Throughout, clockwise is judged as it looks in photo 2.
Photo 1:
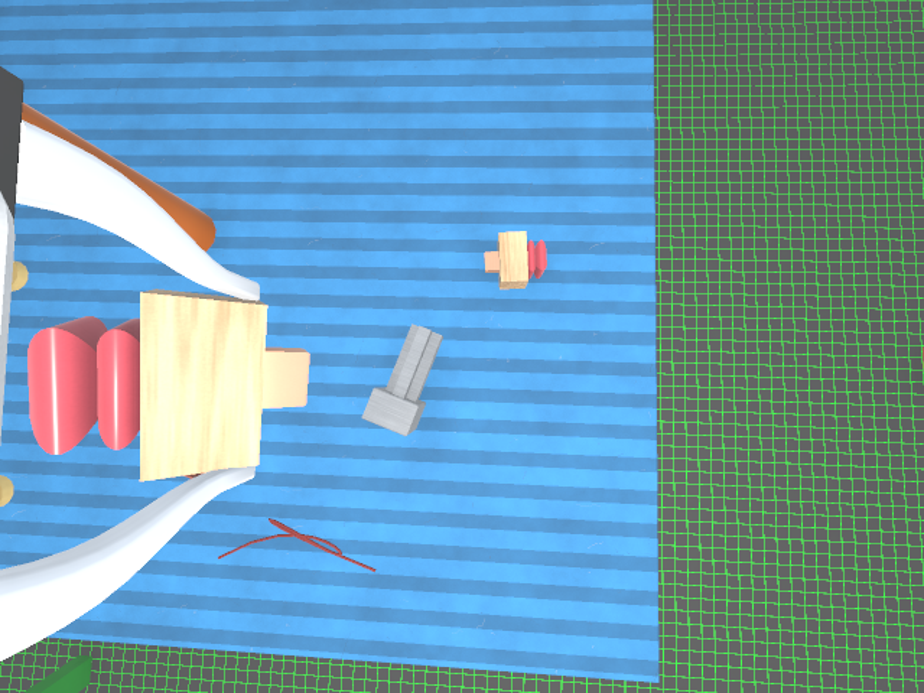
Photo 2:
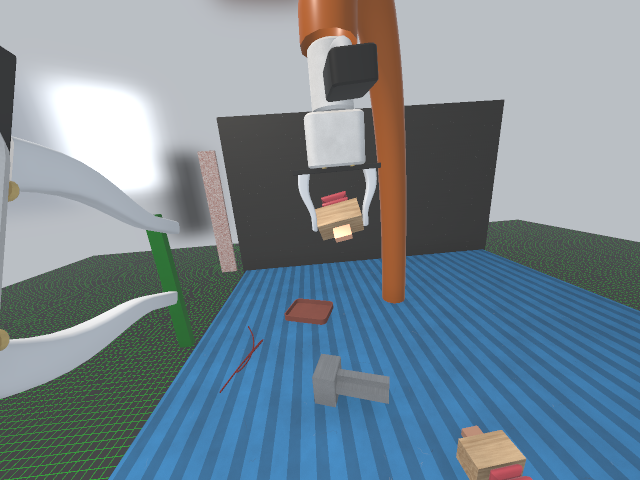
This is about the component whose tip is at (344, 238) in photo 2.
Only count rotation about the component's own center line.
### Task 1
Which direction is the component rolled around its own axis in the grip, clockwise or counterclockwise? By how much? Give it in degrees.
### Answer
14 degrees counterclockwise
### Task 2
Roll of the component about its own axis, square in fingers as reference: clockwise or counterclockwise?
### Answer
counterclockwise
